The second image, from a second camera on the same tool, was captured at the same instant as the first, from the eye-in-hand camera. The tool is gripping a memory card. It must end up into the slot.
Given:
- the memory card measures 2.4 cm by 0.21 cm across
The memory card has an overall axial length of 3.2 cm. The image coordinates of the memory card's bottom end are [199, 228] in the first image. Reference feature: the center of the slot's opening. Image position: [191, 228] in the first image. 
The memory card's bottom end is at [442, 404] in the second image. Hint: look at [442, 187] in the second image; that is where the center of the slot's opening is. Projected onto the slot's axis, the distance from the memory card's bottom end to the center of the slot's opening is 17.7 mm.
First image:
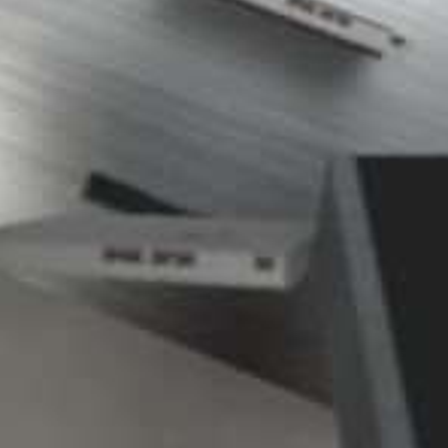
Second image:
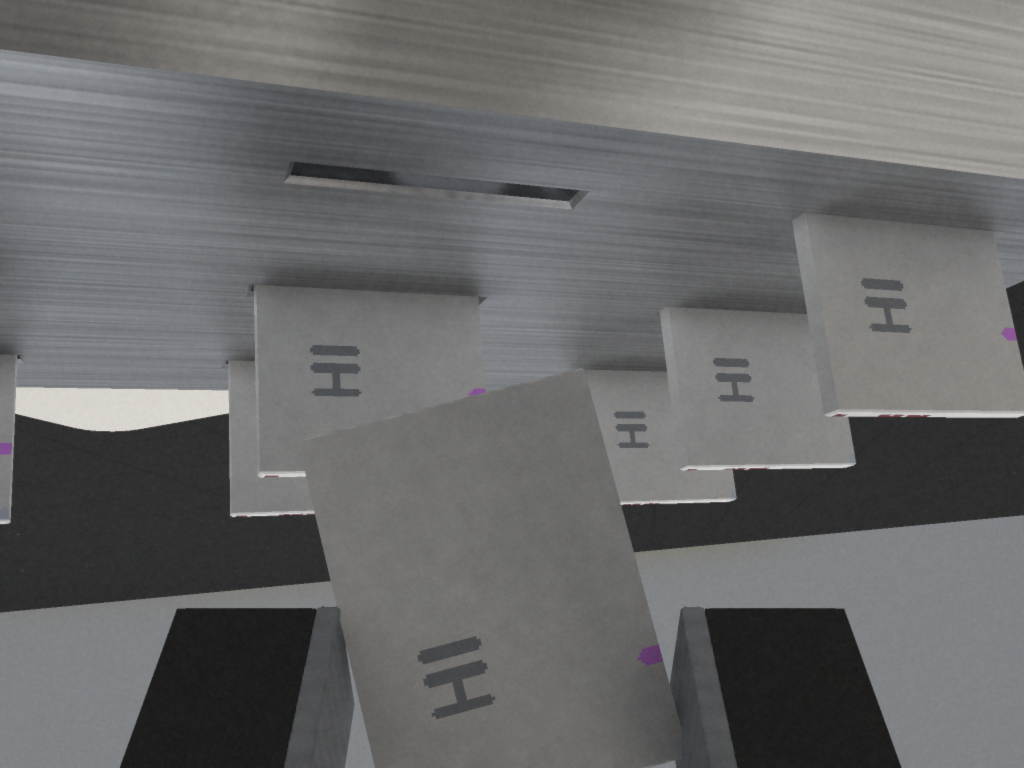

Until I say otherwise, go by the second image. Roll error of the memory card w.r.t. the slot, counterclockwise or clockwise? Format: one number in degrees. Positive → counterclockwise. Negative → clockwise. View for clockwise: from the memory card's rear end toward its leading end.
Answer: 21
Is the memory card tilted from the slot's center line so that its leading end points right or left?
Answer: left
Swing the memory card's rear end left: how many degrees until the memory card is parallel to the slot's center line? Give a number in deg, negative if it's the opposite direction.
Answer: 10
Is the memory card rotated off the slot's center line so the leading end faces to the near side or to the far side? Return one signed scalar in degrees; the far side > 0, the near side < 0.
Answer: -7
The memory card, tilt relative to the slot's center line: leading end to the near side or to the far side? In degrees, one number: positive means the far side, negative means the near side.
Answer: -7
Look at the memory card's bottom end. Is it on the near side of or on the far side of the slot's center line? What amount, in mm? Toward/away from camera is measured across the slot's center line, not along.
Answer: 3.7 mm to the far side
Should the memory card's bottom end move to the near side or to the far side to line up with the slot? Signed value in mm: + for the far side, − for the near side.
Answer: -3.7
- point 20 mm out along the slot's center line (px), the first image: [183, 274]
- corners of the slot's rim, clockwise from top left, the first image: [91, 174], [302, 259], [293, 283], [82, 196]
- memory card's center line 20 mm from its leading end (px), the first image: [147, 246]
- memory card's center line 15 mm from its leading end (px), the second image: [487, 583]
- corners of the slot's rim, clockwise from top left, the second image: [295, 165], [582, 193], [569, 206], [290, 180]
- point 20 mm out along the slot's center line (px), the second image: [458, 420]
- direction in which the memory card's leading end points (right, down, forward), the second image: [-0.25, -0.96, 0.11]
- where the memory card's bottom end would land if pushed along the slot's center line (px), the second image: [428, 207]
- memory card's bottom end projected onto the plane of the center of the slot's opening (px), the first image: [204, 194]
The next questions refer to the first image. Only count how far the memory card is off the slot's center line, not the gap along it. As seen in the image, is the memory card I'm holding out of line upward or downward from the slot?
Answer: upward
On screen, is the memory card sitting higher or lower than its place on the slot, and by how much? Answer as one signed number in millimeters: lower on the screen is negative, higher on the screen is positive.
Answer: +3.6 mm
